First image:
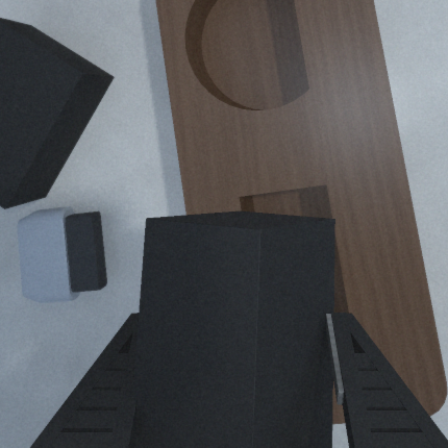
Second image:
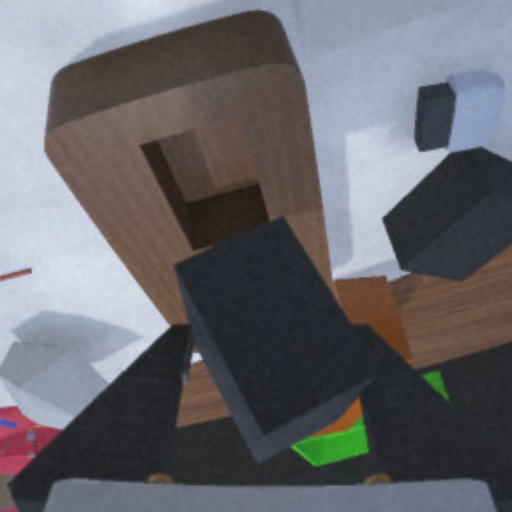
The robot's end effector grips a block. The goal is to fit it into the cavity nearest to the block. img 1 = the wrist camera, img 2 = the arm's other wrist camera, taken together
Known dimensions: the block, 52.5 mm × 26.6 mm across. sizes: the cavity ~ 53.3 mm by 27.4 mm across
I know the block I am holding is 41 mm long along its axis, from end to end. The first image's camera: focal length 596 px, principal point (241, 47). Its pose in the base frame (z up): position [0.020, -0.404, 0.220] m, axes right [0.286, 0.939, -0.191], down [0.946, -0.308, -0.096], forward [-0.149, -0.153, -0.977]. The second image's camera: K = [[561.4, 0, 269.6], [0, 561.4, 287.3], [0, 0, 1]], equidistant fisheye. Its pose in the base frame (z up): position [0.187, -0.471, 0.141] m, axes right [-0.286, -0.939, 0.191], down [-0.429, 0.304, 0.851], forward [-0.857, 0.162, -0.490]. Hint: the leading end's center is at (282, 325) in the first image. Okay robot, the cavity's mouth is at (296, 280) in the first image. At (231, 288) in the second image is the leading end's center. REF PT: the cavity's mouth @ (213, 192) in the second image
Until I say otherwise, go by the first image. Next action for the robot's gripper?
Swing the block's rear end 19° right, pivoting on its leading end. Roll it 10° counterclockwise, as seen from its rear end. Shift the block 1.4 mm closer to the camera. Then slide it straight in.
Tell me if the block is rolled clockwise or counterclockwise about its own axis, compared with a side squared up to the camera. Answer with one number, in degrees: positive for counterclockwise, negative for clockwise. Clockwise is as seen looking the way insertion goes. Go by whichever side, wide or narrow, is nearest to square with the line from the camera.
-30
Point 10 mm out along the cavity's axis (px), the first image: (293, 290)
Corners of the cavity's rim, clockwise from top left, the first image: (239, 196), (326, 184), (358, 368), (266, 376)
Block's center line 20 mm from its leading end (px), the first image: (244, 343)
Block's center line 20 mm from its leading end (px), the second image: (268, 353)
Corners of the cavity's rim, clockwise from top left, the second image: (138, 144), (240, 116), (272, 230), (193, 251)
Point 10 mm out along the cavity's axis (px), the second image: (218, 218)
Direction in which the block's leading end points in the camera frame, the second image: [-0.48, -0.81, 0.34]
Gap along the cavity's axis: 33.9 mm
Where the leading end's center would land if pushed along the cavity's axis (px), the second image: (213, 189)
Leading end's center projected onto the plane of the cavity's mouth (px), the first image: (296, 284)
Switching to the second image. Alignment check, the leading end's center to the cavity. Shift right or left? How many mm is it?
0.2 mm left
